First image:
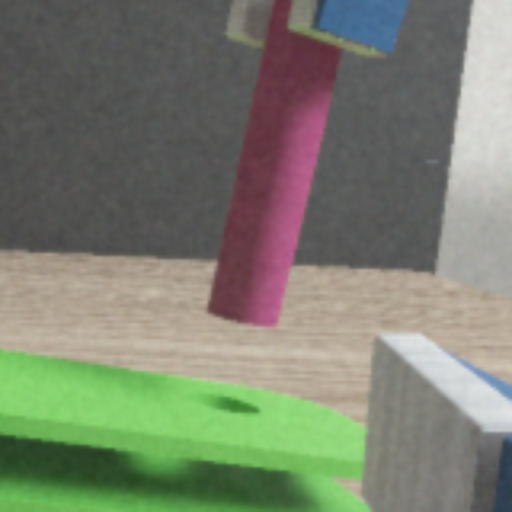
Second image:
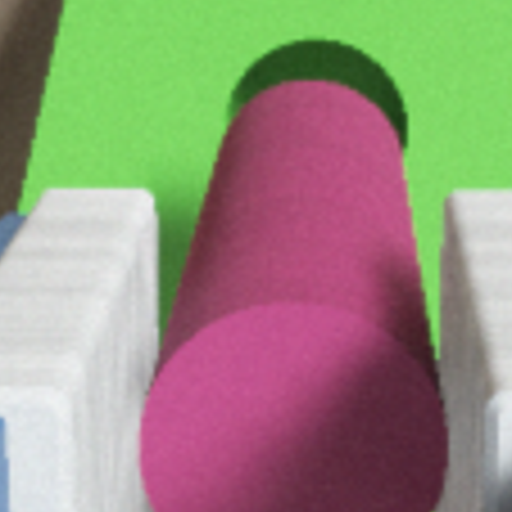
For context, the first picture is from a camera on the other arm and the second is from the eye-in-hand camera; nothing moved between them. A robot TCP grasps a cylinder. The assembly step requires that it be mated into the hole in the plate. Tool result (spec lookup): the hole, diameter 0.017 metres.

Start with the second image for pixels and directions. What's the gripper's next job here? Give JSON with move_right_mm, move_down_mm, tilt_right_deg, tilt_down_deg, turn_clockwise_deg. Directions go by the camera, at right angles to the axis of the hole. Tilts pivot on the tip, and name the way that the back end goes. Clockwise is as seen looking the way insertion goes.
{"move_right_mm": 0.3, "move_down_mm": -0.1, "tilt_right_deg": 0, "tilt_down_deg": 0, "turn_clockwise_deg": 0}
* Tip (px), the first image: (241, 319)
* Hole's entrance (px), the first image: (224, 403)
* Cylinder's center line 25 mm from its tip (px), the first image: (267, 204)
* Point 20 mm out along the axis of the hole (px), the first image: (243, 315)
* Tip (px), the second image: (309, 174)
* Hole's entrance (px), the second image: (315, 130)
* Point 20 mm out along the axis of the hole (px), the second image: (313, 174)
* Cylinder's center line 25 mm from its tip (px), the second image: (305, 244)
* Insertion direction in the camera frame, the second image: [0.02, -0.30, 0.95]
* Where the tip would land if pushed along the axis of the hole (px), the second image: (312, 132)
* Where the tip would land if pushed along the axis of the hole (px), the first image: (222, 402)

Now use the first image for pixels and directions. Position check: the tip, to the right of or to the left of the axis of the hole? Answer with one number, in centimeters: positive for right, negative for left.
-0.03
